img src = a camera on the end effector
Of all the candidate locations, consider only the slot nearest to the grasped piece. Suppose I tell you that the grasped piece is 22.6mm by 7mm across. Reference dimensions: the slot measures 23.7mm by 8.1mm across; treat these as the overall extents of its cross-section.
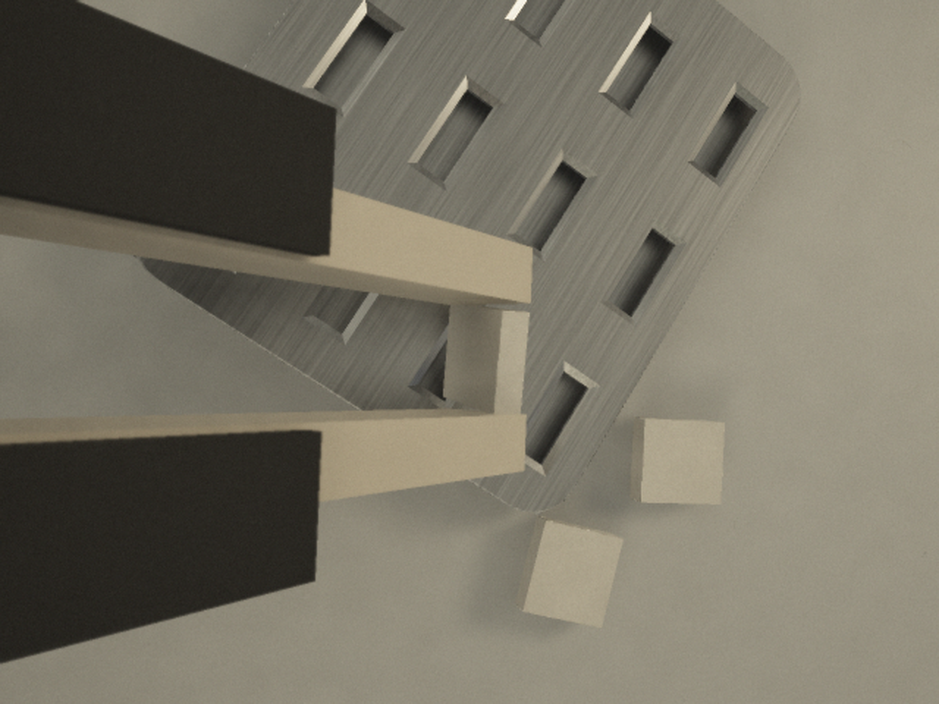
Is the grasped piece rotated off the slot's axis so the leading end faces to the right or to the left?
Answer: left
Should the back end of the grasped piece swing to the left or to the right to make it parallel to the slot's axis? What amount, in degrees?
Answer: 15 degrees left
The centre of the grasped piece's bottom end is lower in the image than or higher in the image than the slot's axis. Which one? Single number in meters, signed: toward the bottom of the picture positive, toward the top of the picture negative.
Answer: -0.0005
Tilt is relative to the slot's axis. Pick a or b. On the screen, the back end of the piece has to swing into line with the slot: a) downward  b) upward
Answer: b
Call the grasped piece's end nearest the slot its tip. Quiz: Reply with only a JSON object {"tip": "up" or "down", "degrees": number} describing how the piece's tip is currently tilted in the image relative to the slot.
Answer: {"tip": "up", "degrees": 8}
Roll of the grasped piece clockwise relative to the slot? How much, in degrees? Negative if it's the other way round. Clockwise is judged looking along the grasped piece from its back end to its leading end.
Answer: -31
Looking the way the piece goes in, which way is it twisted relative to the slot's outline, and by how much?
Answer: Counterclockwise, 31°
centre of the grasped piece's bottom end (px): [459, 350]
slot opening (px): [457, 353]
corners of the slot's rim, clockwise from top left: [469, 304], [496, 322], [445, 401], [418, 384]
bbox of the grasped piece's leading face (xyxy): [442, 303, 475, 396]
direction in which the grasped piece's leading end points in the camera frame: [-0.48, -0.12, 0.87]
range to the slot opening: 19.5 cm
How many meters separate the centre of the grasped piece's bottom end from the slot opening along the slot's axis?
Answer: Unclear when looking along the axis: probably 0.0000 to 0.0170 m. A side view would settle it.
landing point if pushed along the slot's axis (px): [454, 351]
